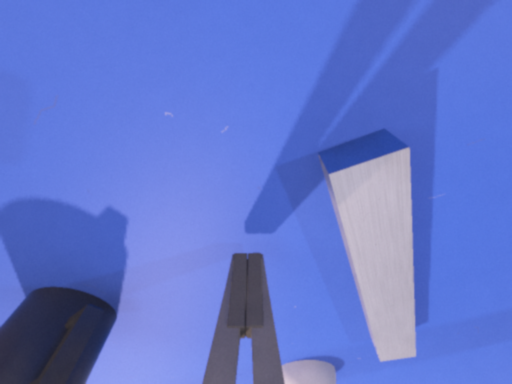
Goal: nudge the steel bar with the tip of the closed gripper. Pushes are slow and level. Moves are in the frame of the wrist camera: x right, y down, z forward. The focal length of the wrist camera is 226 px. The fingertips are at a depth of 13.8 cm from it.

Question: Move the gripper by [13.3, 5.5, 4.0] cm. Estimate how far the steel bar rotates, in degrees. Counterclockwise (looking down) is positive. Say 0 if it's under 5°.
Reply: 16

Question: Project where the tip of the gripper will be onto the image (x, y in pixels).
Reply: [419, 314]

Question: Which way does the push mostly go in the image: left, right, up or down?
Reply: right

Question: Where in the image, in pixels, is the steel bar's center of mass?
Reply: [381, 285]

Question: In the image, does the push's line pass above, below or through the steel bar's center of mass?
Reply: Below it
